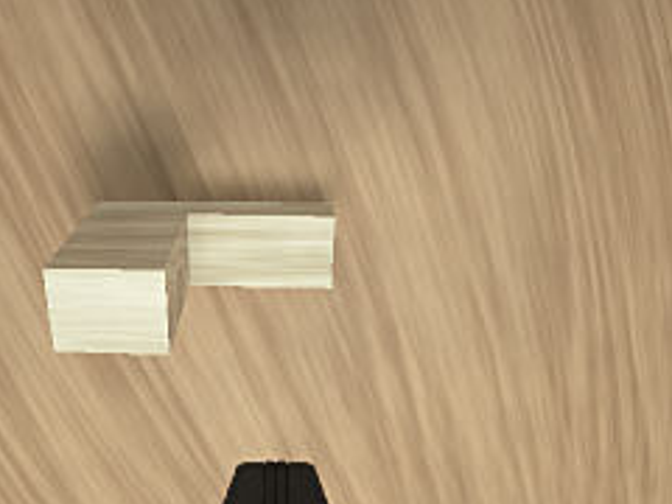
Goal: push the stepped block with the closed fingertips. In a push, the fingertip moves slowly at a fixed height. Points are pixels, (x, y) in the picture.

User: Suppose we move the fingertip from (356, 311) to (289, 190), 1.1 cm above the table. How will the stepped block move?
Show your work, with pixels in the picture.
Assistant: In the picture, it goes mostly up.
The center of mass is at (165, 261). Projected to the push's height, it's at (172, 244).
The push's line passes right of the center of mass.
Pushing up, right of the center of mass, turns it counterclockwise.
Answer: It slides, and turns counterclockwise by about 40° (seen from above).
